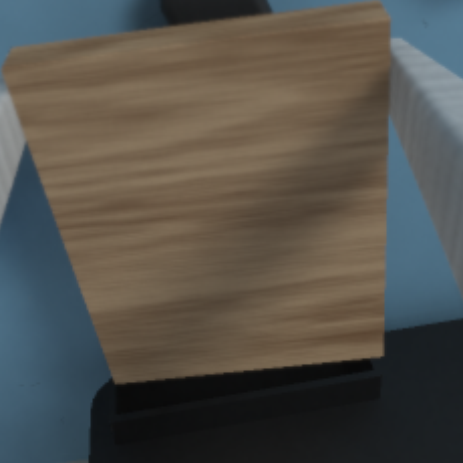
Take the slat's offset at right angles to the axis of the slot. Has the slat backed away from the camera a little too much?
No

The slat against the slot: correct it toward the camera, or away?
away

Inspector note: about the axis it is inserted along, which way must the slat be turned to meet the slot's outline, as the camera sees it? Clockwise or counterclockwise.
counterclockwise

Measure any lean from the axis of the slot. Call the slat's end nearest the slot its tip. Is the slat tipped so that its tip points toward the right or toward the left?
Its tip points toward the right.

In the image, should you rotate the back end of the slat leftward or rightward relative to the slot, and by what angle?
Rightward, 2.8°

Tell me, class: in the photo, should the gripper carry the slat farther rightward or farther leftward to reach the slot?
It should carry it farther leftward.
